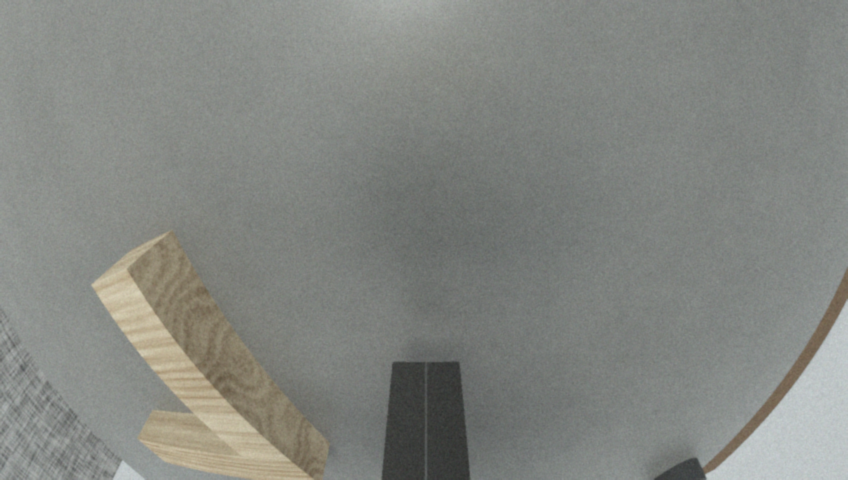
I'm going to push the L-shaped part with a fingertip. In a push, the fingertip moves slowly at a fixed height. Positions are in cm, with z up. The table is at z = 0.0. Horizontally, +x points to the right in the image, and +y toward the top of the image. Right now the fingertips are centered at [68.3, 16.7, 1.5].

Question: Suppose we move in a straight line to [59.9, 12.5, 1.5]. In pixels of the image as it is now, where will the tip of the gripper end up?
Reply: [229, 418]

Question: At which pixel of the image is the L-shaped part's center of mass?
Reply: [213, 418]

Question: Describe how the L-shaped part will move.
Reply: It slides along with almost no turn.
